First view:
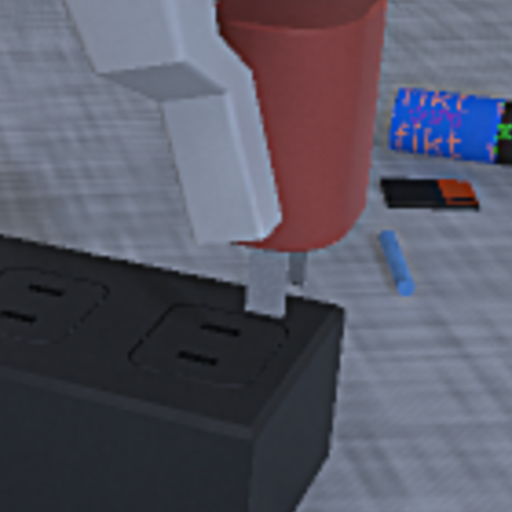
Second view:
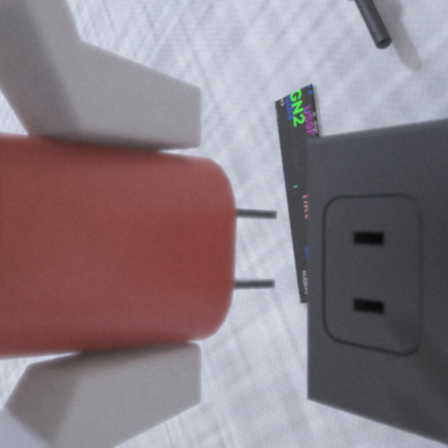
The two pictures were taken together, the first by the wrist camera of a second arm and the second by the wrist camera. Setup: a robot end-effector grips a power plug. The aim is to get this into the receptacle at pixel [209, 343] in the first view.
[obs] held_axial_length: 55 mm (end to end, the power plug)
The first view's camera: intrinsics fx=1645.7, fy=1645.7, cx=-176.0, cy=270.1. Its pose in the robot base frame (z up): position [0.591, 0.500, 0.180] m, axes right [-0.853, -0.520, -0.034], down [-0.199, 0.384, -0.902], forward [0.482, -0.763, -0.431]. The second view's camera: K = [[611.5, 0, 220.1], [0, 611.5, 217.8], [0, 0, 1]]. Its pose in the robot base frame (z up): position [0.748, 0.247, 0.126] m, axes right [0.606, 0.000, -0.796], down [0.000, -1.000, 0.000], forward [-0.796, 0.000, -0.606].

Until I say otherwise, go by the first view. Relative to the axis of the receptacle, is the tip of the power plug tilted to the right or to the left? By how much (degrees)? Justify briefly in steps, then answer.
Tip at (276, 297)
50 mm back along its center line: (298, 25)
If it were straight, that would be at (302, 21)
The difference has a component of 4.5 px to the left
At about 6.43 px/mm, that's 4.5 / 6.43 = 0.7 mm
Its tail end leans asin(0.7 / 50) = 1° that way, so its tip points to the right
Answer: Right, 1°
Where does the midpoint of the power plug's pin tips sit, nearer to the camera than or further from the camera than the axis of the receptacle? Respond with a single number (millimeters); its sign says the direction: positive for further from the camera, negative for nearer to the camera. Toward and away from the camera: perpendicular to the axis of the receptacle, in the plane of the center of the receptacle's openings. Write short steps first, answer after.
The first view: tip at (276, 297), receptacle at (209, 343)
The second view: tip at (265, 248), receptacle at (368, 272)
Let g be the gap along the axis, d the offset away from the first view's camera, and s the offset to the right in the first view
s ≈ 11.0 mm
In the first view it looks 8.9 mm out along the axis: 0.88 g + 0.47 d - 0.01 s = 8.9
In the second view it looks -6.0 mm across the axis (down is positive): 0.99 d + 0.15 s = -6.0
Solving: g = 14.4 mm, d = -7.7 mm
Answer: -7.7
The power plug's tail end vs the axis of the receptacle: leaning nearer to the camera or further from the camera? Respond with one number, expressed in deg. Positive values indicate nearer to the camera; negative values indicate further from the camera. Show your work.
If it were straight, the power plug would be seen about 64° from end-on
It's seen about 62° from end-on
Its tail end leans 64 - 62 = 2° nearer to the camera, so its tip points further from the camera
Answer: 2
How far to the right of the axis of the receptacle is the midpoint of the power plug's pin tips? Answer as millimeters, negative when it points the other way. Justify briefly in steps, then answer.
Tip at (276, 297), receptacle at (209, 343)
Gap along the axis ≈ 14.3 mm
Pushed straight in, it lands at (269, 369)
Its miss has a component of 62.3 px to the right
Scale that way ≈ 5.68 px/mm
Offset = 62.3 / 5.68 = 11.0 mm
Answer: 11.0
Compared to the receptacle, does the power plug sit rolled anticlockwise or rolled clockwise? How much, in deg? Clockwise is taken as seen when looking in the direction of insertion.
0°
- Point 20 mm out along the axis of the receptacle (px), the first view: (216, 245)
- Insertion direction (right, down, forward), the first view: [0.03, 0.90, 0.43]
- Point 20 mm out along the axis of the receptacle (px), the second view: (290, 278)
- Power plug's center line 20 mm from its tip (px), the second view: (177, 247)
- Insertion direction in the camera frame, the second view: [0.80, 0.00, 0.61]
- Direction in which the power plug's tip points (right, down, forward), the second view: [0.79, 0.04, 0.61]
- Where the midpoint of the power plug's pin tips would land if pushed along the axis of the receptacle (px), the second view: (318, 246)
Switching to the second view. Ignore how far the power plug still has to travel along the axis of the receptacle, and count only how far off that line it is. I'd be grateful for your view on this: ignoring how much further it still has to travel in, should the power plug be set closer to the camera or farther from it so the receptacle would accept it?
closer
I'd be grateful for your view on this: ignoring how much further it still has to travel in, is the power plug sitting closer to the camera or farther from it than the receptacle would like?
farther
